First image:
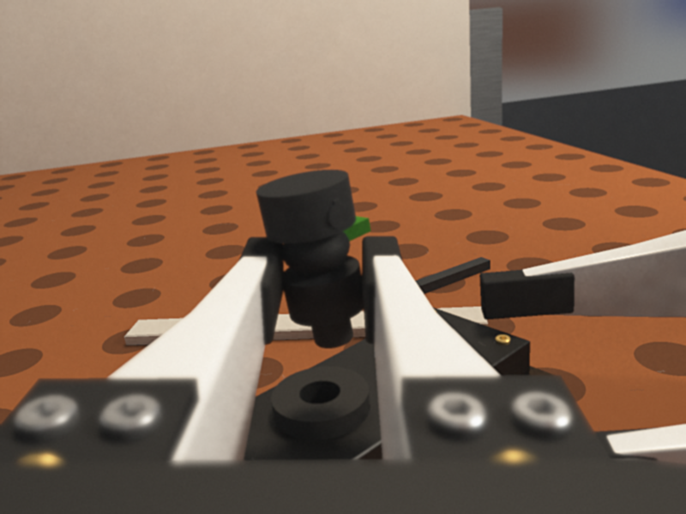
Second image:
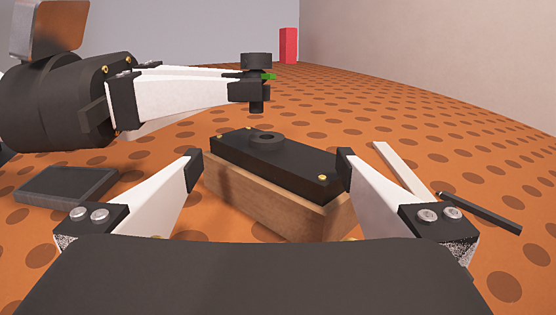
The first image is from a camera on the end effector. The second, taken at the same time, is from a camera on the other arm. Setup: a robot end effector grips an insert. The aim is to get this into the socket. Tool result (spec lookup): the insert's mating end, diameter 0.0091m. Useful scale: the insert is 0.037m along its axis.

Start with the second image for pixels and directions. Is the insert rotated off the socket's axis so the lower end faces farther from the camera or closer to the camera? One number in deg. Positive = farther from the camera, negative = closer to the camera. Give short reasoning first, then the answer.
If it were straight, the insert would be seen about 76° from end-on
It's seen about 81° from end-on
Its top leans 81 - 76 = 5° farther from the camera, so its lower end points closer to the camera
Final answer: -5
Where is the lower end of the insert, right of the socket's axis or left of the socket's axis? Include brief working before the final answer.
Lower end at [256, 112], socket at [266, 136]
Gap along the axis ≈ 18.0 mm
Pushed straight in, it lands at [256, 139]
Its miss has a component of 9.9 px left
Scale that way ≈ 1.52 px/mm
Offset = 9.9 / 1.52 = 6.5 mm
Final answer: left
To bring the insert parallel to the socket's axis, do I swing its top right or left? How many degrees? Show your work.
Lower end at [256, 112]
30 mm back along its center line: [256, 64]
If it were straight, that would be at [255, 64]
The difference has a component of 0.3 px right
At about 1.65 px/mm, that's 0.3 / 1.65 = 0.2 mm
Its top leans asin(0.2 / 30) = 0° that way
Final answer: 0°
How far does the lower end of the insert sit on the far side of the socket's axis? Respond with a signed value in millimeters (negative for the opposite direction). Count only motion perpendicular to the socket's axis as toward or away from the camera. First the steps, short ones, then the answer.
The second image: lower end at [256, 112], socket at [266, 136]
The first image: lower end at [334, 339], socket at [319, 392]
Let g be the gap along the axis, d the offset away from the second image's camera, and s the offset to the right in the second image
s ≈ -6.5 mm
In the second image it looks 15.2 mm out along the axis: 0.94 g + 0.33 d + 0.01 s = 15.2
In the first image it looks 4.7 mm across the axis (right is positive): -0.99 d + 0.11 s = 4.7
Solving: g = 18.2 mm, d = -5.5 mm
Final answer: -5.5
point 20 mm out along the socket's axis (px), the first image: [311, 320]
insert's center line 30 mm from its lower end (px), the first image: [308, 214]
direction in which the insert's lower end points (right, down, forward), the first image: [0.17, 0.92, 0.35]
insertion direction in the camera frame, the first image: [0.09, 0.93, 0.36]
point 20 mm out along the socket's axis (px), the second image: [266, 107]
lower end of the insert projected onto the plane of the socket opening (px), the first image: [341, 405]
